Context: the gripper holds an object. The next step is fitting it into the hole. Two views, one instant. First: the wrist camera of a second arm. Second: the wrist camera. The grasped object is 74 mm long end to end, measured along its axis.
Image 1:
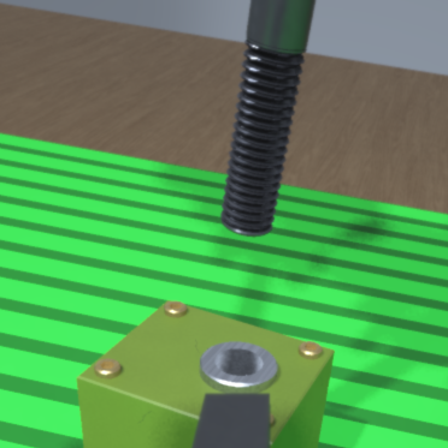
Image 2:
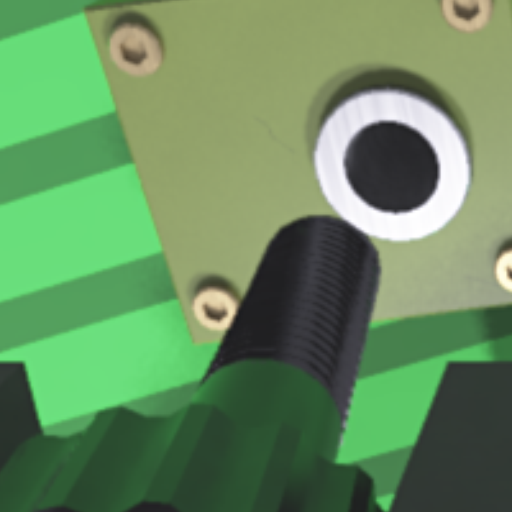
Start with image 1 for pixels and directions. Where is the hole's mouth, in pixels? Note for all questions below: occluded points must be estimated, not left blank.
(238, 361)

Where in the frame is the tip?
(246, 225)

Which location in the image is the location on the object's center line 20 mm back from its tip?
(261, 134)

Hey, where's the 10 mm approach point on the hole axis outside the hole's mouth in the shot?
(241, 328)

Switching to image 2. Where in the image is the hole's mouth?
(392, 168)

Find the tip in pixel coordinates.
(324, 267)

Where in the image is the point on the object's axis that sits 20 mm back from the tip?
(296, 342)

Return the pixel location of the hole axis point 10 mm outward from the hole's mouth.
(377, 191)

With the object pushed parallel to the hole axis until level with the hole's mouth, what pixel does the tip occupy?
(386, 168)

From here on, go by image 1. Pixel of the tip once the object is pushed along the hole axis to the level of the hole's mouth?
(236, 360)

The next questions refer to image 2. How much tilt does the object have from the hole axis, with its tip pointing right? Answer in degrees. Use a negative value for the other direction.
-5

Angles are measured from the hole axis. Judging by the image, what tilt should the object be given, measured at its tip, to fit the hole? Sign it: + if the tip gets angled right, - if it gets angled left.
5°

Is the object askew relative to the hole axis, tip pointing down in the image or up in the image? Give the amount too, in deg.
0°

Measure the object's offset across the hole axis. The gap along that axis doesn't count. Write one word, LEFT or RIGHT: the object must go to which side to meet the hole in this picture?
RIGHT

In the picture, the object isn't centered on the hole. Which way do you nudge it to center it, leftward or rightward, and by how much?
Rightward, 0.7 mm
